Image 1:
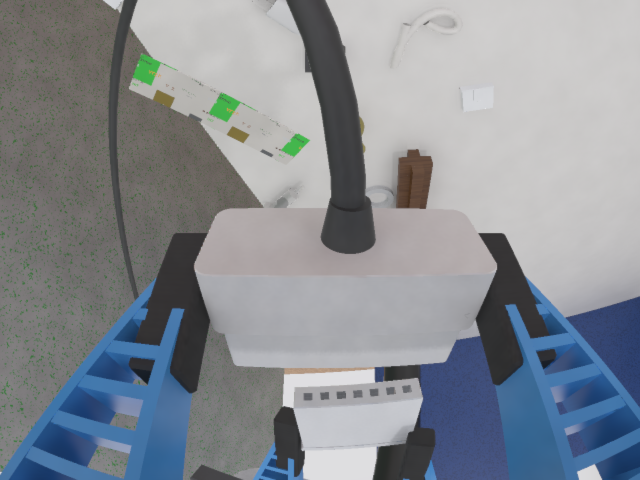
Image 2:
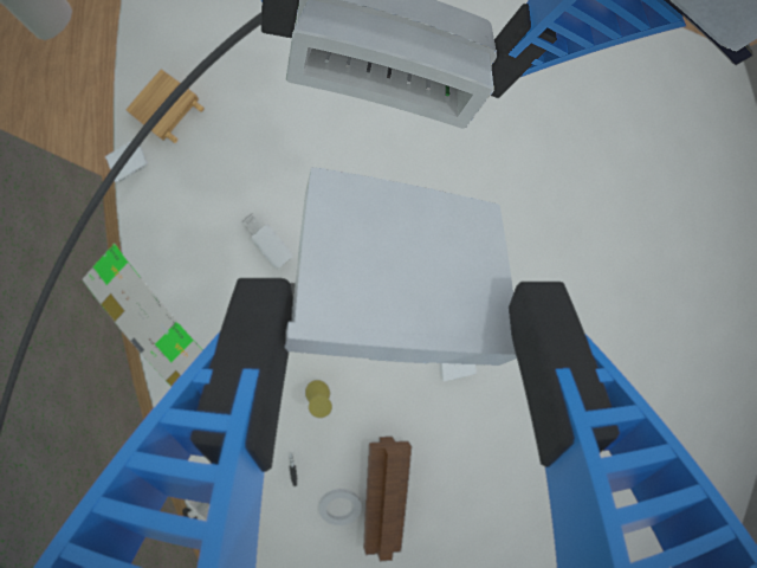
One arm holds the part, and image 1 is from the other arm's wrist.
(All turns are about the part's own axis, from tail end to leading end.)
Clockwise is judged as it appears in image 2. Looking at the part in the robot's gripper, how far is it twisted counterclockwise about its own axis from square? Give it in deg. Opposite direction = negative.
-16
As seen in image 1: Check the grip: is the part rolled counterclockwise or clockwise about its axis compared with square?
counterclockwise
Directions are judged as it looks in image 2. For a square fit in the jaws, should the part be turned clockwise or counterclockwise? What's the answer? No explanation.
counterclockwise
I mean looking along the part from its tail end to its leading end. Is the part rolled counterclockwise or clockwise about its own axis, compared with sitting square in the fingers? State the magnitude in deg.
16° clockwise
